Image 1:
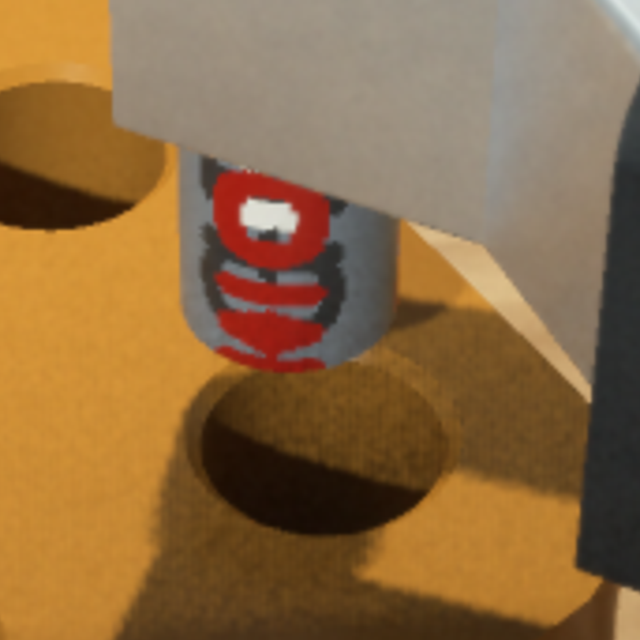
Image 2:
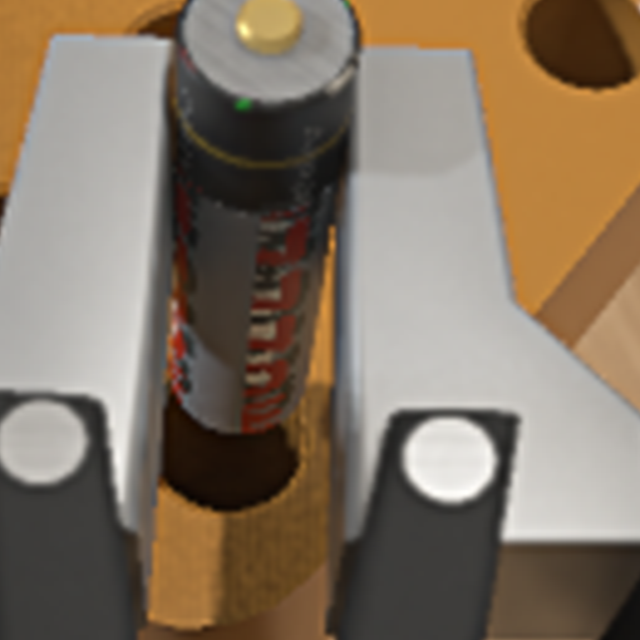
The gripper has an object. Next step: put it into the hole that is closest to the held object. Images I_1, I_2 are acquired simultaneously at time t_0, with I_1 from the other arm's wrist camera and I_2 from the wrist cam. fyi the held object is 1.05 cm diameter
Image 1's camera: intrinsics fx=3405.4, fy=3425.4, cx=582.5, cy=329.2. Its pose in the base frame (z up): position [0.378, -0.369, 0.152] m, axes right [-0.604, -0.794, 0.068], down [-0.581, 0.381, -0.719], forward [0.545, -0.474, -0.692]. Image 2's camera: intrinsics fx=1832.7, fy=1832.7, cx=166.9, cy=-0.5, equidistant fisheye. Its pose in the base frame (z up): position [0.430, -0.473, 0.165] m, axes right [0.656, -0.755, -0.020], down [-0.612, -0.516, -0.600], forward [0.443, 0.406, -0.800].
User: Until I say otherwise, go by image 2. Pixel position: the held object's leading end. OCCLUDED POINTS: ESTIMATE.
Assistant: (239, 373)

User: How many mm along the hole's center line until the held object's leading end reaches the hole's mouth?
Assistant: 7.6 mm

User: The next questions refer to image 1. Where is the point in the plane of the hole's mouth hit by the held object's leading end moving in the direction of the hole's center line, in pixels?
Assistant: (288, 414)

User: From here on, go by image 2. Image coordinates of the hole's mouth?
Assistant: (227, 437)

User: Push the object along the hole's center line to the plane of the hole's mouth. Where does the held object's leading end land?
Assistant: (238, 413)

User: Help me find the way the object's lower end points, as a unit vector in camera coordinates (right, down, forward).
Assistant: [0.00, 0.61, 0.80]

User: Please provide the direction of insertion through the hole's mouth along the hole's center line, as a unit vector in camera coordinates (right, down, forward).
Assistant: [0.02, 0.60, 0.80]

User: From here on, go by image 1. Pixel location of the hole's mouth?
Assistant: (323, 434)

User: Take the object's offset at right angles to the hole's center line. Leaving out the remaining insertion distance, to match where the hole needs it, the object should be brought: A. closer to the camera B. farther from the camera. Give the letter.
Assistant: A

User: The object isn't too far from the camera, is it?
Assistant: Yes, it is.

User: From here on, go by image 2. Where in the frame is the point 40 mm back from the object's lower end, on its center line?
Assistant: (265, 71)

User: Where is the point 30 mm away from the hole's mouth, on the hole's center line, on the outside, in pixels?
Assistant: (232, 255)

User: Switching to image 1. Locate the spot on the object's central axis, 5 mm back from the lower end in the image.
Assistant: (289, 225)

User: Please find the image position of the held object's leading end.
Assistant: (289, 303)

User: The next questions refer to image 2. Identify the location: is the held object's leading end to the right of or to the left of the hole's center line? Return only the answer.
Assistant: Right

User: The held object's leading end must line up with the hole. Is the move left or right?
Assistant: Left
